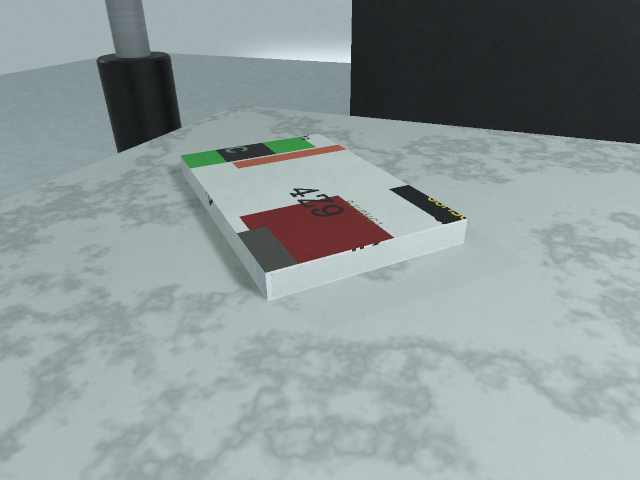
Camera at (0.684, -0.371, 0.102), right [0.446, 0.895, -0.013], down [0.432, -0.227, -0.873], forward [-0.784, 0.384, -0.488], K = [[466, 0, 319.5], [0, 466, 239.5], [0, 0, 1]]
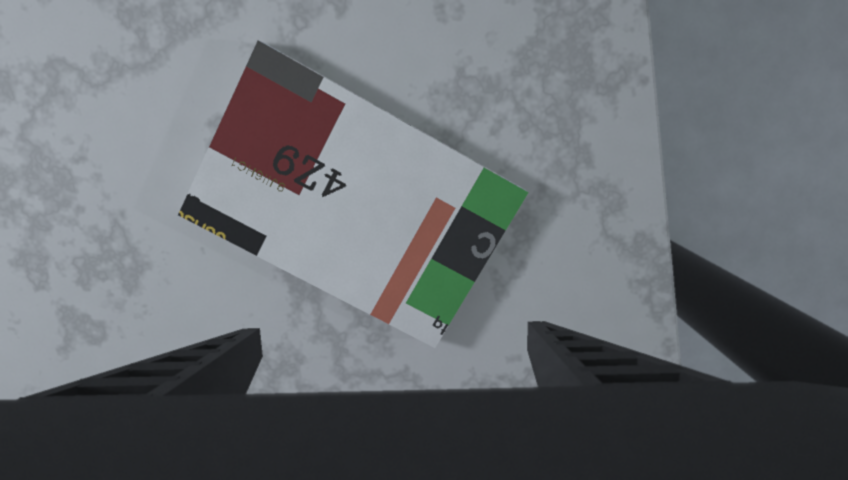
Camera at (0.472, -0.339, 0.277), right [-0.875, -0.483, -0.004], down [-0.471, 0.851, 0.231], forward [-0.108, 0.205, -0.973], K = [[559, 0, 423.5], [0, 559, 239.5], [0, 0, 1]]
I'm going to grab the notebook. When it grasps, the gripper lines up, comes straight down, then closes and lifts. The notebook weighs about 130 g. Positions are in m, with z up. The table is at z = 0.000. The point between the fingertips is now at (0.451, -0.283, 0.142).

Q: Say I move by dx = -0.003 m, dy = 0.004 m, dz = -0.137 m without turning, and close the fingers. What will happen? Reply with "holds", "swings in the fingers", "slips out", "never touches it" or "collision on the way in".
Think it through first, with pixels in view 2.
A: Open fingertips: (342, 239) and (479, 236)
Their height above the table: 0.005 m
Way in: a finger hits the notebook at (481, 231).
Answer: collision on the way in
